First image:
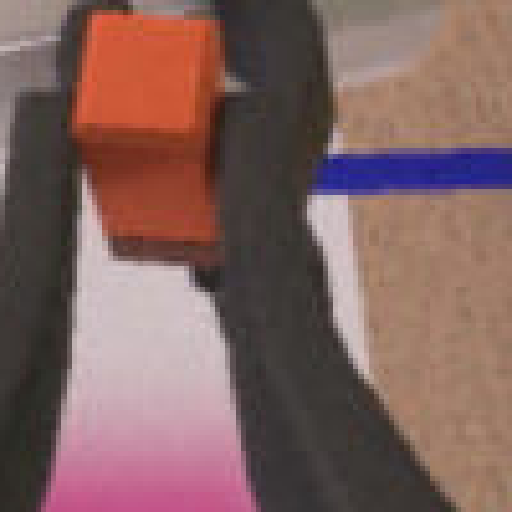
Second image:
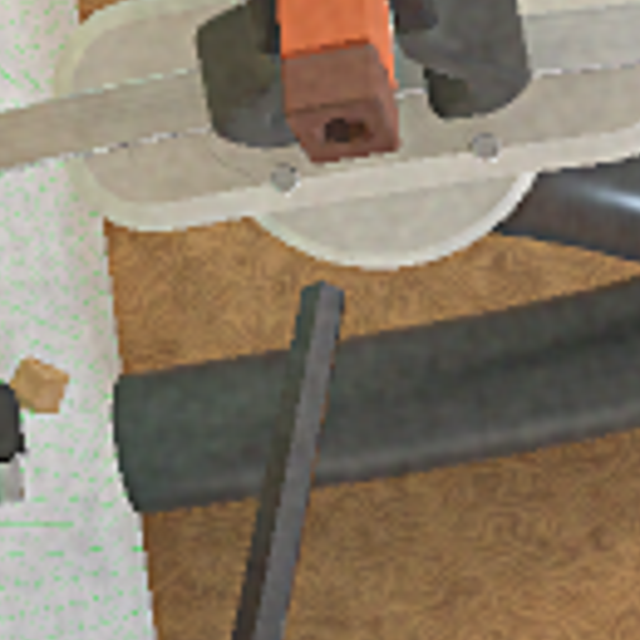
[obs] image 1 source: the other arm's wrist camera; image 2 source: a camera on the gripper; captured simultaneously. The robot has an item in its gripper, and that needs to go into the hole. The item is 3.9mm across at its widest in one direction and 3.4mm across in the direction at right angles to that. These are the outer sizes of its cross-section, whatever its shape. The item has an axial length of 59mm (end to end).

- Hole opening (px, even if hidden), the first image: x=170, y=211
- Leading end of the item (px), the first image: x=208, y=273
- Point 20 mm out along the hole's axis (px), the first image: x=184, y=289
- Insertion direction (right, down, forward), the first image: [-0.08, -0.50, -0.86]
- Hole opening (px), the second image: x=343, y=134
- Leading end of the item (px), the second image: x=323, y=293
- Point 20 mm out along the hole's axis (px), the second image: x=355, y=346
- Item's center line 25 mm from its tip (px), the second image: x=272, y=564
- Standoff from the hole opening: 0.0150 m
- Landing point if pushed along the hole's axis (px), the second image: x=316, y=138
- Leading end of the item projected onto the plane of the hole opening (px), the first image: x=201, y=213
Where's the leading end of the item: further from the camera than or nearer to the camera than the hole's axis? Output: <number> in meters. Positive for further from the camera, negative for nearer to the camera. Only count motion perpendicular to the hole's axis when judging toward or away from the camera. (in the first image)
-0.0005
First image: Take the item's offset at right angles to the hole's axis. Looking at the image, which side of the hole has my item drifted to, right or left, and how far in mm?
Right, 2.3 mm
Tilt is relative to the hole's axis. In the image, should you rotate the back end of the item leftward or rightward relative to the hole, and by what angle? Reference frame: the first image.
Leftward, 10°
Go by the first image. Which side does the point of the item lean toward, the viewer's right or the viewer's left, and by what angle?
The viewer's left, 10°
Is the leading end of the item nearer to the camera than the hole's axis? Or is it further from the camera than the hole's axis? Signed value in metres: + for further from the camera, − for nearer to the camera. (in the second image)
0.0005
